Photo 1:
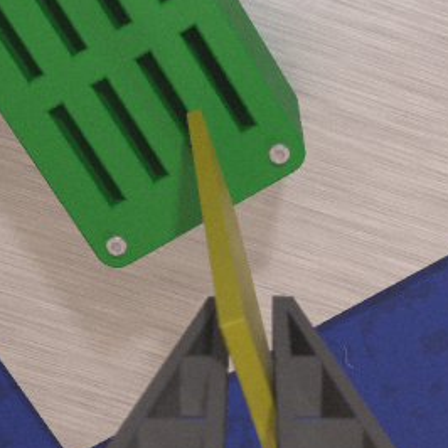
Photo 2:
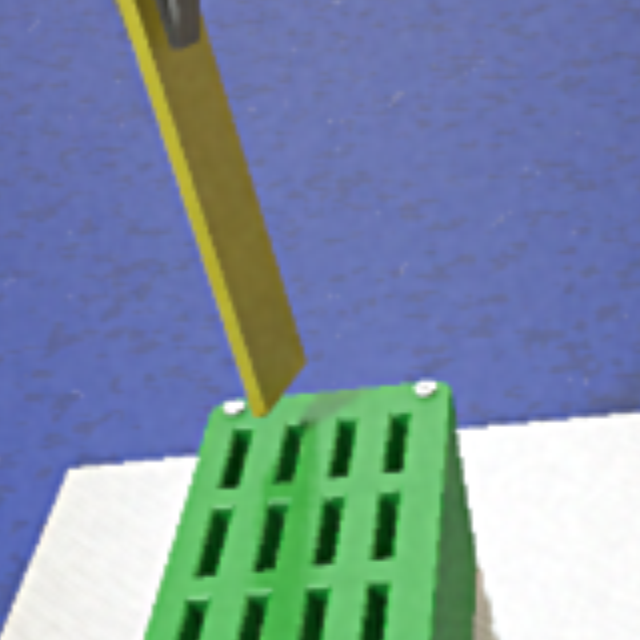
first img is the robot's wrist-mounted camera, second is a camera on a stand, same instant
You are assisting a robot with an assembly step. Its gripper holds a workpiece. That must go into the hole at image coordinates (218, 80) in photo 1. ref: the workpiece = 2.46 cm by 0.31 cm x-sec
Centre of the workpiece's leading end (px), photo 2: (281, 389)
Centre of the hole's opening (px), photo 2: (236, 456)
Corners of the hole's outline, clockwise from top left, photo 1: (179, 34), (194, 25), (256, 125), (241, 134)
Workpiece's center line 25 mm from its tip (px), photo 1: (220, 204)
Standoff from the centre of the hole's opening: 7.5 mm
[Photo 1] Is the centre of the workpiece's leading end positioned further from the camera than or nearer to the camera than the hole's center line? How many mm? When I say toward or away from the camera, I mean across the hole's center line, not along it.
16.2 mm further
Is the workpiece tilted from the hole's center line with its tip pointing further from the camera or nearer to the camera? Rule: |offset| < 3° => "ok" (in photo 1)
ok
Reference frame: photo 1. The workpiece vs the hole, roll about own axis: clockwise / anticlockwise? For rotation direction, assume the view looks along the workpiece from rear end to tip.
Clockwise
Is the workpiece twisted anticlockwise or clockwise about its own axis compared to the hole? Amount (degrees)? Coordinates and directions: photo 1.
13.6° clockwise
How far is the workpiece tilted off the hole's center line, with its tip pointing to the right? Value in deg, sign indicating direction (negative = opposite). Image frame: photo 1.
-5.6
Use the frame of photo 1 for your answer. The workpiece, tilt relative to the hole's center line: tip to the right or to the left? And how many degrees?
5.6° left
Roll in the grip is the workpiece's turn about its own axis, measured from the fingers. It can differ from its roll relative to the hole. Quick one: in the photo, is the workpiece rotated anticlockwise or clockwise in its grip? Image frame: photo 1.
It's rotated anticlockwise in its grip.
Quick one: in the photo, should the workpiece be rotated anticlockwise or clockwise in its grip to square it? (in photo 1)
It should be rotated clockwise in its grip.
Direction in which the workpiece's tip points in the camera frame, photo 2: [0.17, 0.84, 0.52]
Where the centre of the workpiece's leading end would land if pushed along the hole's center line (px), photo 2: (288, 421)
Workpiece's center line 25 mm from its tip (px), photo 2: (247, 280)
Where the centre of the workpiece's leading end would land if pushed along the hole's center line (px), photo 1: (213, 154)
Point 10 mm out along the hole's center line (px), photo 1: (216, 92)
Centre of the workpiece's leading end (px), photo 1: (211, 164)
